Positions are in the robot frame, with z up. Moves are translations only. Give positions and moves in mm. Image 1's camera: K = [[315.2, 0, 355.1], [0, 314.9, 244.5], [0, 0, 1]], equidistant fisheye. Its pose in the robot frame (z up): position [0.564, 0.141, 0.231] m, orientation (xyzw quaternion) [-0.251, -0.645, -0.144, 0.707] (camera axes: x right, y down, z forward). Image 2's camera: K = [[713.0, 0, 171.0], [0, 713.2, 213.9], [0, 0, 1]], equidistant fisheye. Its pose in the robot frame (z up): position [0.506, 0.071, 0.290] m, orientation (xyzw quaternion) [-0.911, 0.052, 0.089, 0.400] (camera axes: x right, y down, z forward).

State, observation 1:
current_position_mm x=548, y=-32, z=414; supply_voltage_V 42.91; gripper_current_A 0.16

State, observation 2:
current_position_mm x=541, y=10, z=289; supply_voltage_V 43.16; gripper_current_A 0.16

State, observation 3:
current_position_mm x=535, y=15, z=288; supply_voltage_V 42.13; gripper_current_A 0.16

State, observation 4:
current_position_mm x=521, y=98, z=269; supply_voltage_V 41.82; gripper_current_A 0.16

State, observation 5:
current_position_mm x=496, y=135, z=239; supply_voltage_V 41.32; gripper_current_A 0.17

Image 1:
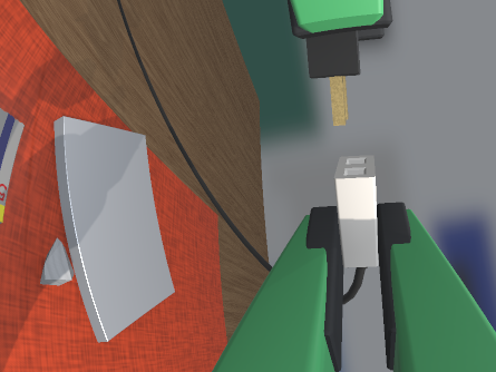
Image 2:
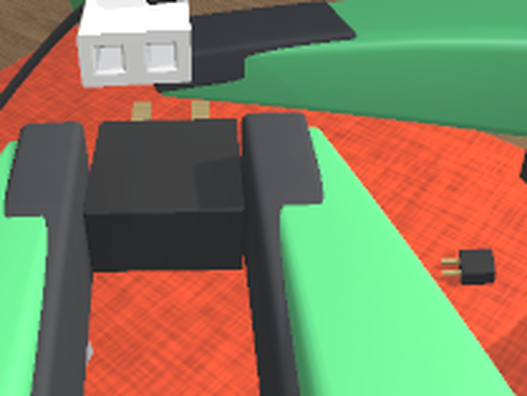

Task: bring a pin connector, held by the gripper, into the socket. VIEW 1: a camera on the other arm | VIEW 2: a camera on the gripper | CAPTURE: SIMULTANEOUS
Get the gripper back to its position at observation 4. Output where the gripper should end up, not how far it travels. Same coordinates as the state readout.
x=521, y=98, z=269
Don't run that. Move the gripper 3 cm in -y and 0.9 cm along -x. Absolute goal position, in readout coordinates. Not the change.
x=487, y=105, z=239
